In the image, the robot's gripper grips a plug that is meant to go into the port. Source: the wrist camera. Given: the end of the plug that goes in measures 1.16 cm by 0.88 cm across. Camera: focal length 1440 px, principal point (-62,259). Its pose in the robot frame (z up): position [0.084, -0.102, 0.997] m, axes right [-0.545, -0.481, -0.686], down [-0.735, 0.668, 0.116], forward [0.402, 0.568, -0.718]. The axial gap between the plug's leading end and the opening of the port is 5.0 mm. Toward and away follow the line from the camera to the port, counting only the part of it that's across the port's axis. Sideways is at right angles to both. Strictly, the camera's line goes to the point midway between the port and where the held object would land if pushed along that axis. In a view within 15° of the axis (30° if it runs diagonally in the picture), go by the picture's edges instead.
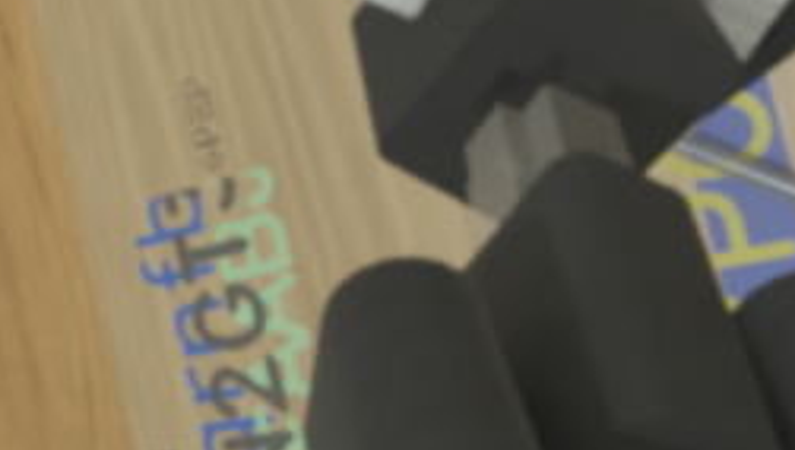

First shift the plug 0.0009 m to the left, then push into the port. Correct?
Not yet. That move goes the wrong way. Tilt the plug's back end 4° to the right, pivoting on its leading end. Roll it 6° clockwise, as seen from its back end. Move the plug 0.0009 m to the right. Then push it straight in.

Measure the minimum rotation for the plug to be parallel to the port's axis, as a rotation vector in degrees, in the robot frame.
[2, -3, 2]

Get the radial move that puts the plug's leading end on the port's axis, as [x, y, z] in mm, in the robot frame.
[-0.4, -0.7, -0.4]

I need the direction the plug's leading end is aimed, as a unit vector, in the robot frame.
[0.64, -0.05, -0.77]
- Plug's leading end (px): (538,149)
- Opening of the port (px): (538,117)
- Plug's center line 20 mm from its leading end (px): (571,290)
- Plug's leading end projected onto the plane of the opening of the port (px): (527,119)
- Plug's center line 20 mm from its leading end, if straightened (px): (592,288)
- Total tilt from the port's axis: 4°
